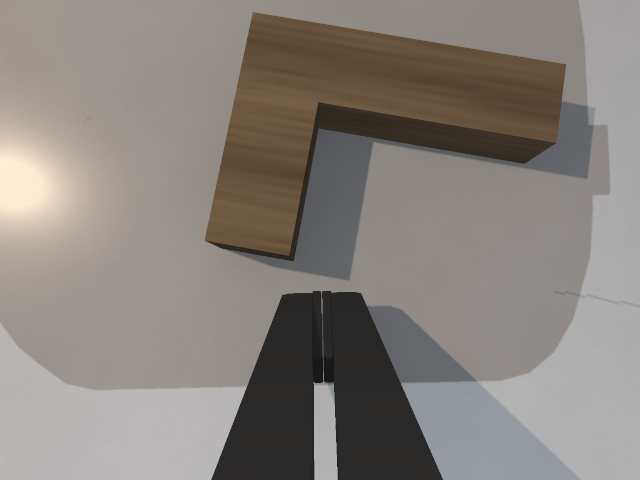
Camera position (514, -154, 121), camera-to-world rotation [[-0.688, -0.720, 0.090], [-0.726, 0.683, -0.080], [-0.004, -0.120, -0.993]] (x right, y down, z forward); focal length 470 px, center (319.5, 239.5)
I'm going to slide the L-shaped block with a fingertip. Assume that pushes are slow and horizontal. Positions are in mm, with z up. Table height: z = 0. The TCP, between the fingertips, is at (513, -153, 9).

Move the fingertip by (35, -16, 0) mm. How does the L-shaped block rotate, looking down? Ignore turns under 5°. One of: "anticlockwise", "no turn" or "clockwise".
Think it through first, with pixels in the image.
The push goes from (321, 304) to (270, 155).
In the image, it goes mostly up.
The center of mass is at (354, 120).
The push's line passes left of the center of mass.
Pushing up, left of the center of mass, turns it clockwise.
Answer: clockwise

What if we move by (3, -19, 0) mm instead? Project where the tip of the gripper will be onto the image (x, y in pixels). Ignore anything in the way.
(368, 239)
